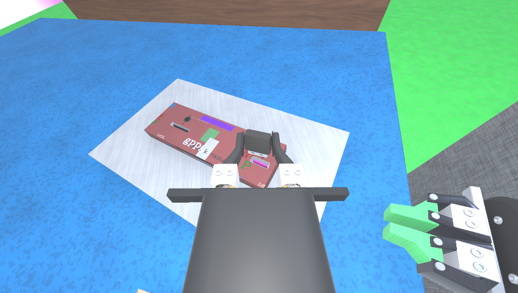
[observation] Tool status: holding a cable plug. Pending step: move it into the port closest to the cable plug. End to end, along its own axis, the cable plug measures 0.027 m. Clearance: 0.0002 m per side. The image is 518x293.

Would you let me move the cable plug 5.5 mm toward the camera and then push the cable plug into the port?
Not yet. Tilt the cable plug's upper end 6.3 degrees left and 8.2 degrees toward the camera, pivoting on its lower end. Turn it 11.9 degrees clockwise, as seen from its upper end. Then make that move, and push it straight in.
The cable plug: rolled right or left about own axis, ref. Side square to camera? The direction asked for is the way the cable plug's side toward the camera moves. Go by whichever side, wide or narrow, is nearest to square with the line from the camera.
left
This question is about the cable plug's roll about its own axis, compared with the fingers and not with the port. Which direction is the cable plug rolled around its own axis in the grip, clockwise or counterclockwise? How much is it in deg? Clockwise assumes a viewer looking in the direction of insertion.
clockwise, 17.5 degrees
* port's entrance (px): (259, 162)
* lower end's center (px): (258, 153)
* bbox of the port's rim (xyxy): [249, 156, 270, 168]
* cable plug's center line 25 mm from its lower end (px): (258, 135)
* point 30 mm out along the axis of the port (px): (257, 146)
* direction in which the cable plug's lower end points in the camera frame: [0.00, 0.67, 0.74]
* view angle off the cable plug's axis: 40.0 degrees
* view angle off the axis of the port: 28.4 degrees
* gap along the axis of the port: 9.4 mm
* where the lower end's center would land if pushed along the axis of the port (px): (258, 157)
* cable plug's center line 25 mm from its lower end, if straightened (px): (255, 139)
